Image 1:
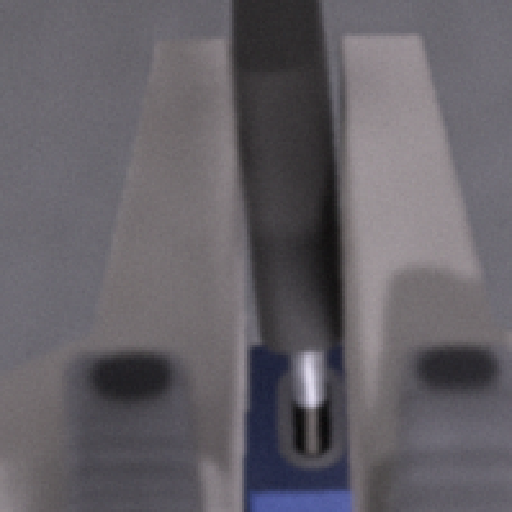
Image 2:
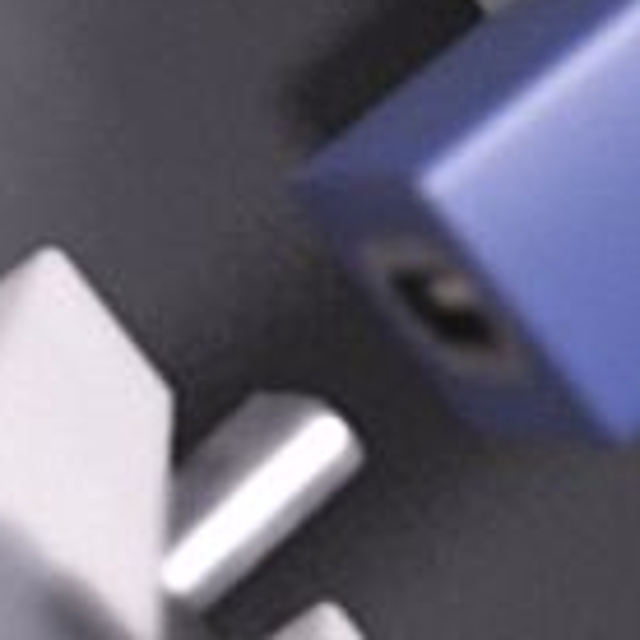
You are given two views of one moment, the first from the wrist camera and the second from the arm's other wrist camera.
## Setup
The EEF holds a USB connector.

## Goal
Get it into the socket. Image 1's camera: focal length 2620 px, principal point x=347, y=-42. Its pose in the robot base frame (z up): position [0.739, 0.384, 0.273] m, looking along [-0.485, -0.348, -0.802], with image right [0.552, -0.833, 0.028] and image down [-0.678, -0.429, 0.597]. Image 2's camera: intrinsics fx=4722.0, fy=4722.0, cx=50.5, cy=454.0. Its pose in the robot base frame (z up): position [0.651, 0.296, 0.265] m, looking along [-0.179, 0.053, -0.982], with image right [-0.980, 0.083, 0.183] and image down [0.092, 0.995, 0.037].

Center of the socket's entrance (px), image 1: x=311, y=415
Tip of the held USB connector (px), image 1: x=309, y=368
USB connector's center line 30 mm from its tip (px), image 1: x=279, y=66
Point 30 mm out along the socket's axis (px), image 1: x=308, y=121
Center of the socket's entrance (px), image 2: x=444, y=309
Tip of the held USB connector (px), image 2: x=314, y=422
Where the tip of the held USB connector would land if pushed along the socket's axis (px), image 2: x=447, y=313
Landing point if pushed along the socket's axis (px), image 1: x=309, y=415

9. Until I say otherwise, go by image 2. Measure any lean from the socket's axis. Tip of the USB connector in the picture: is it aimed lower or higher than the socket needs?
higher

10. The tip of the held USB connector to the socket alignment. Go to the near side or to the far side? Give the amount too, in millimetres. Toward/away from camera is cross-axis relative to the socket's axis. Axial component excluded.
Near side, 0.1 mm

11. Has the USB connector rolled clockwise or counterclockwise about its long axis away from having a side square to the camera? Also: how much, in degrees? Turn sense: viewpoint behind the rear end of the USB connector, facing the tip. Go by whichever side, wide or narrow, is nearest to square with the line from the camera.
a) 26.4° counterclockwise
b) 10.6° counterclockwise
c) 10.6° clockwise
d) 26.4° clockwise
c
